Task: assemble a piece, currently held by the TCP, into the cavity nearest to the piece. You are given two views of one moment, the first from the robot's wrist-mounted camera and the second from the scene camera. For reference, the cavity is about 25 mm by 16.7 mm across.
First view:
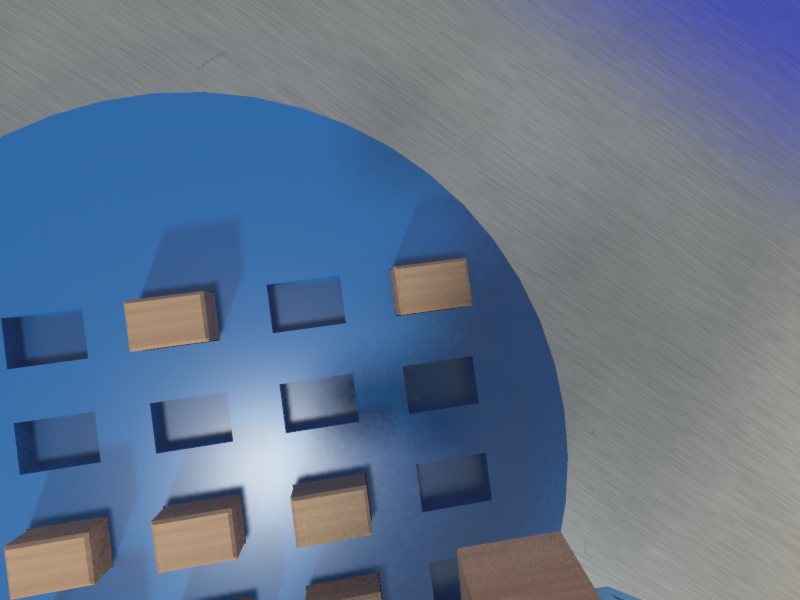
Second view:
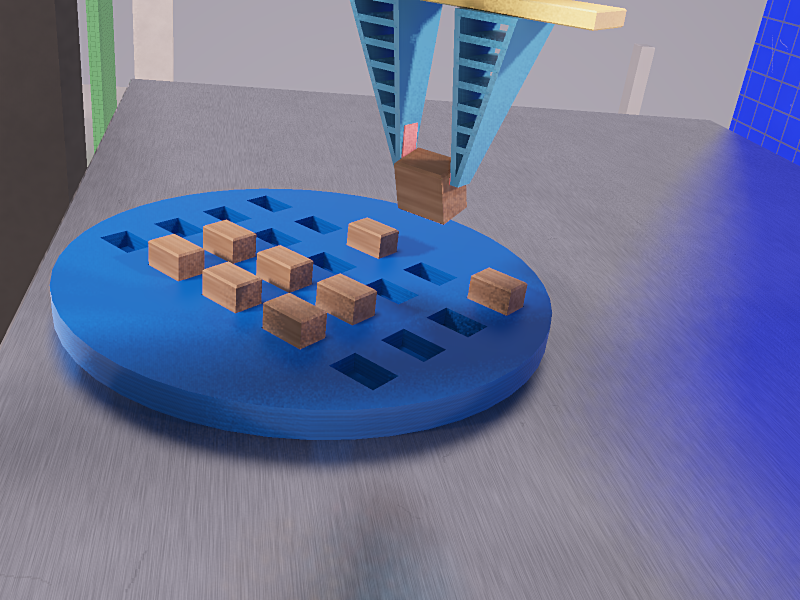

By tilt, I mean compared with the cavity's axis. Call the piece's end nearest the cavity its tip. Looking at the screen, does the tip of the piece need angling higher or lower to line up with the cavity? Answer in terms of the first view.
Lower

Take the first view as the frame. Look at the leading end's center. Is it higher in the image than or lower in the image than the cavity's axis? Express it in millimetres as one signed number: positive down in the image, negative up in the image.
0.0

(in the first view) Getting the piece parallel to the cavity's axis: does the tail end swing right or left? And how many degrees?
Left, 1 degree
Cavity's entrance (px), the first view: (454, 482)
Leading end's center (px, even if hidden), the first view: (509, 566)
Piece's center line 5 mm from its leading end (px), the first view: (516, 581)
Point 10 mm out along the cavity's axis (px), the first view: (460, 491)
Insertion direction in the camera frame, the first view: [-0.11, 0.03, 0.99]
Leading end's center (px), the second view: (432, 209)
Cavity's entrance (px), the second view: (413, 344)
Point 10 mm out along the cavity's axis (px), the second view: (416, 325)
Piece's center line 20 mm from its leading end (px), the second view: (429, 167)
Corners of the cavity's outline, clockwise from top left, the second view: (380, 340), (403, 328), (446, 349), (423, 362)
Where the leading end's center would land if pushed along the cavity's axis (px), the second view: (413, 344)
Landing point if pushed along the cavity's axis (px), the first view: (454, 482)
